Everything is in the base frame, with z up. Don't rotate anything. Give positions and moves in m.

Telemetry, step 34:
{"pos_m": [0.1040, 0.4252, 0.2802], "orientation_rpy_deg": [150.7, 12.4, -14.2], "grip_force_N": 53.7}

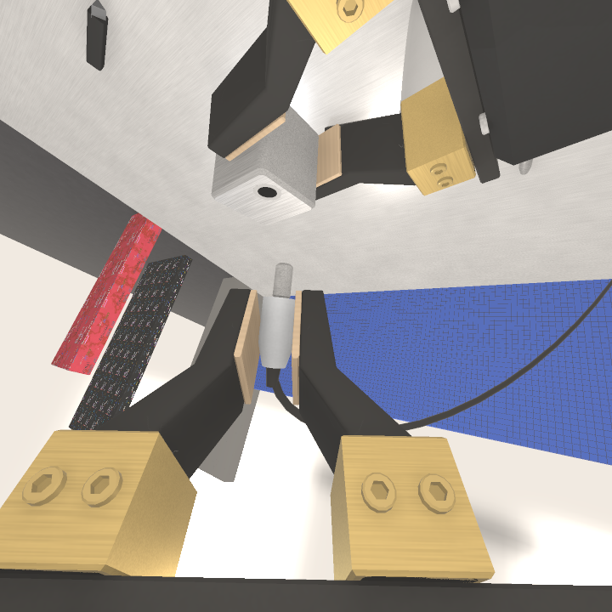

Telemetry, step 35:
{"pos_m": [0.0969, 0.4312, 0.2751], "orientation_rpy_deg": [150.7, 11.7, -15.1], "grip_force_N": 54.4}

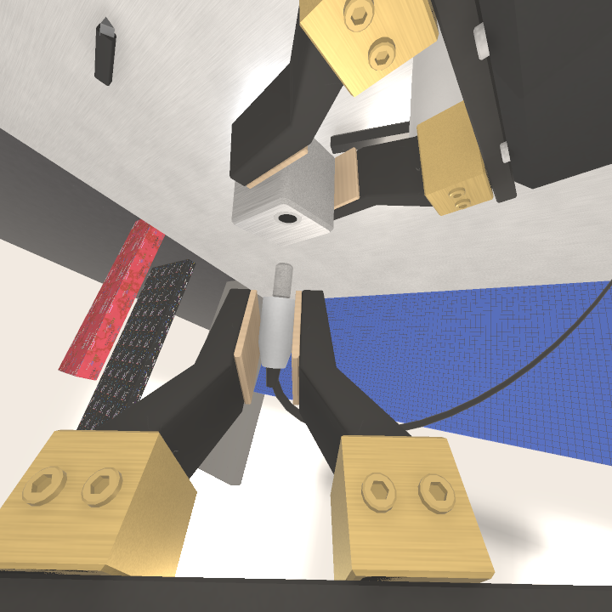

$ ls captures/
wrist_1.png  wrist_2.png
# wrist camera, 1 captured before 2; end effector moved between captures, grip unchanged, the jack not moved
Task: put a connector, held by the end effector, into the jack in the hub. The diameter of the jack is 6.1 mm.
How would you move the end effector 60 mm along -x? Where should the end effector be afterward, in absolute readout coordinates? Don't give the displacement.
[0.0369, 0.4312, 0.2751]
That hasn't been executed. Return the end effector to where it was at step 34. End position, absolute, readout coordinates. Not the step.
[0.1040, 0.4252, 0.2802]
